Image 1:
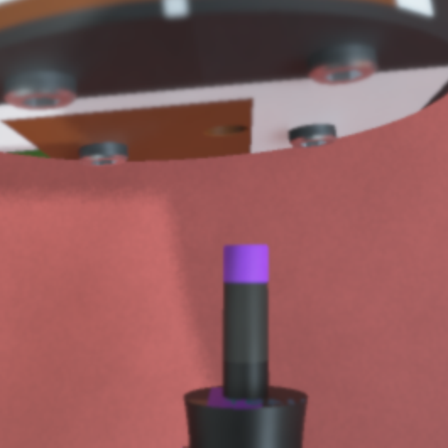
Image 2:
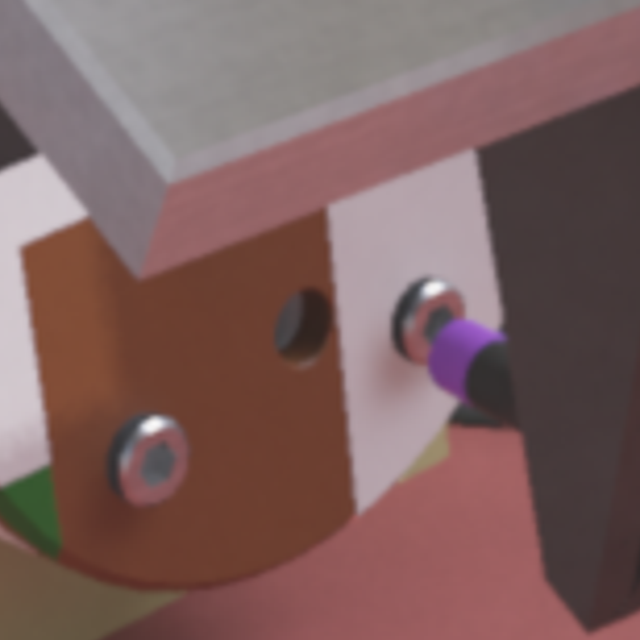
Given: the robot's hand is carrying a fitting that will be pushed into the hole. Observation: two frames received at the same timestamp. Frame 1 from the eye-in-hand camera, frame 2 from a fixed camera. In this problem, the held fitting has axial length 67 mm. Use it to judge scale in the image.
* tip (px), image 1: (245, 245)
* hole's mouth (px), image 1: (226, 130)
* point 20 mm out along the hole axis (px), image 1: (243, 331)
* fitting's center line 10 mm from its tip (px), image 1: (245, 354)
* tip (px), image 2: (455, 354)
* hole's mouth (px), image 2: (304, 327)
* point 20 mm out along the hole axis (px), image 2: (542, 421)
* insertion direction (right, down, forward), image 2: [-0.73, -0.38, 0.57]
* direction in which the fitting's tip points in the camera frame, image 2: [-0.66, -0.46, 0.59]
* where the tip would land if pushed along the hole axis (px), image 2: (314, 299)
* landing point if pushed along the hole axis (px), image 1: (235, 127)

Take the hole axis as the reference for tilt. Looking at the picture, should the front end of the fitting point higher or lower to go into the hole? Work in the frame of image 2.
lower

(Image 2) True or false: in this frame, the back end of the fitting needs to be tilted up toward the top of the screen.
True

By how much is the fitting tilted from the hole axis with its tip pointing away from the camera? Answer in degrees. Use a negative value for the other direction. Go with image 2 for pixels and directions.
2

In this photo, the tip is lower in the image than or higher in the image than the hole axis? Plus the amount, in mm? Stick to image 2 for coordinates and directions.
1.8 mm higher

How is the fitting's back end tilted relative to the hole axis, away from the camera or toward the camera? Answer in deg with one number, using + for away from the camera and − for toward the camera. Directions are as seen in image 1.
3

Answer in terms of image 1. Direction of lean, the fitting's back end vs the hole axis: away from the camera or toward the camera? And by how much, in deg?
3° away
